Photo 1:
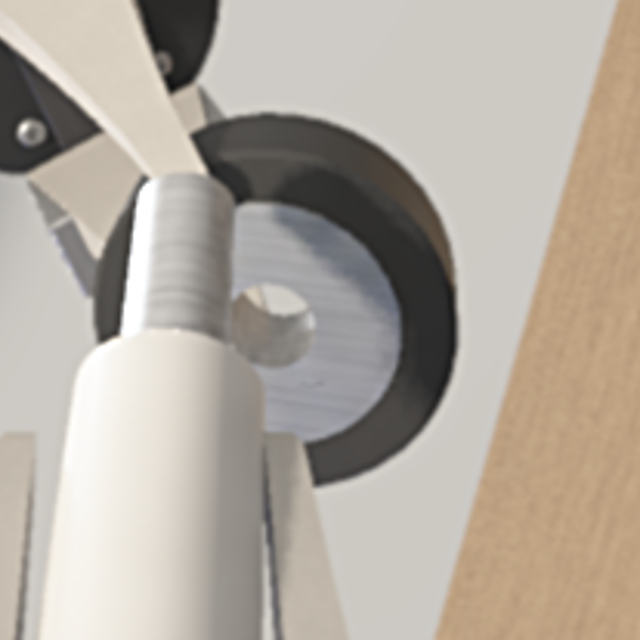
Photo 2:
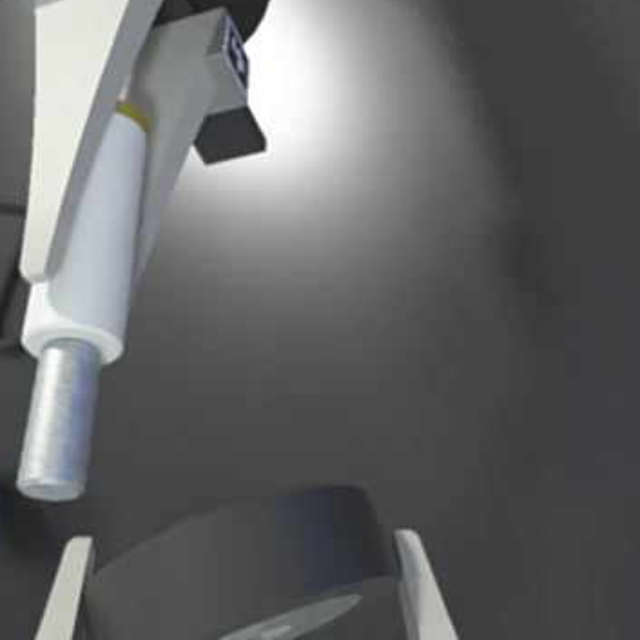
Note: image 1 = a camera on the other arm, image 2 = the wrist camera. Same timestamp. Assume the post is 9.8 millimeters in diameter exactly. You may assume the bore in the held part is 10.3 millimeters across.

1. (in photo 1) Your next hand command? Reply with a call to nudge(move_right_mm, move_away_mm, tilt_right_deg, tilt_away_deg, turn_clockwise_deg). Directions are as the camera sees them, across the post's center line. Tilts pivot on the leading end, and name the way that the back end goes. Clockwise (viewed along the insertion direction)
nudge(-9.4, -24.7, -7, -19, 0)
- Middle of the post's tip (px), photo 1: (187, 204)
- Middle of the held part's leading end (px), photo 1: (270, 326)
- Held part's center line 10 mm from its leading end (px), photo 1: (279, 285)
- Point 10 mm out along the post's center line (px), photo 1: (193, 138)
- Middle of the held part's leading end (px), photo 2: (227, 546)
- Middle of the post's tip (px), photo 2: (50, 492)
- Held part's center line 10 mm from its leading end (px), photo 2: (251, 620)
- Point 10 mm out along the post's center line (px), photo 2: (38, 565)
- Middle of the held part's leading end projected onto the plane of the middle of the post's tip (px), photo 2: (229, 495)
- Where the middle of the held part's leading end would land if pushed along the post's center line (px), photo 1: (269, 377)
